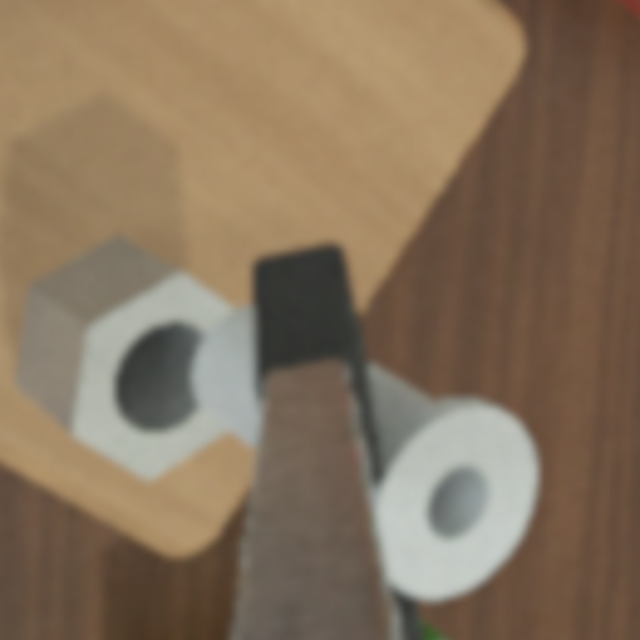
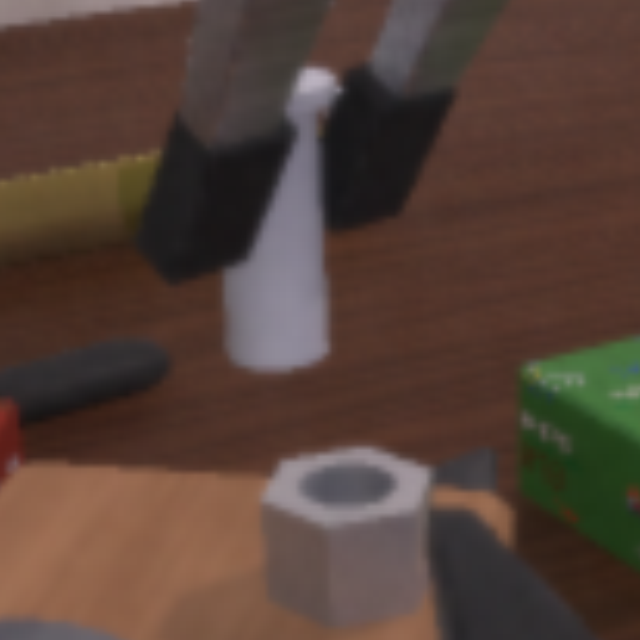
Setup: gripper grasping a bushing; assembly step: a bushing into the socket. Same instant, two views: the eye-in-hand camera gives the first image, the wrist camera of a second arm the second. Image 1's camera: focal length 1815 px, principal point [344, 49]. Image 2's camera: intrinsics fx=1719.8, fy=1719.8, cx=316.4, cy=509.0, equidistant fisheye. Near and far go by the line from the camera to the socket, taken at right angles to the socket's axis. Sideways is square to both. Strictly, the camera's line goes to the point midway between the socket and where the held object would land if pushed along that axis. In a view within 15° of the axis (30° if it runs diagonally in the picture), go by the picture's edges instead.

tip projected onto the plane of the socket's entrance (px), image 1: [142, 294]

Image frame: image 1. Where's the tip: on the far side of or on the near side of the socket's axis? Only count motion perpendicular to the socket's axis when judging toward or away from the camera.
near side

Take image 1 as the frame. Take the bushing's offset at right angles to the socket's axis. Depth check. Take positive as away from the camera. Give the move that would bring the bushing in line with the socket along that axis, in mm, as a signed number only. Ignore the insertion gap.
+7.8
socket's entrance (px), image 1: [165, 377]
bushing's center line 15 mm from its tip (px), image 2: [270, 221]
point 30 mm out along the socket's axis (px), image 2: [337, 243]
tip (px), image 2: [278, 350]
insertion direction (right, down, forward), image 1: [-0.55, -0.20, 0.81]
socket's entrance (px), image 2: [347, 484]

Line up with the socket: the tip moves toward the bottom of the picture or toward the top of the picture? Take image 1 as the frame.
down

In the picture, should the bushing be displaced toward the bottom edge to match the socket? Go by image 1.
Yes
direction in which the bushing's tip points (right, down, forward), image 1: [-0.55, -0.20, 0.81]
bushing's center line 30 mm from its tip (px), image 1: [454, 500]
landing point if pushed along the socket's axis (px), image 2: [287, 511]
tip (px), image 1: [248, 364]
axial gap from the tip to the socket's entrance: 20.0 mm
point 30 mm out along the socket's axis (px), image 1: [332, 498]
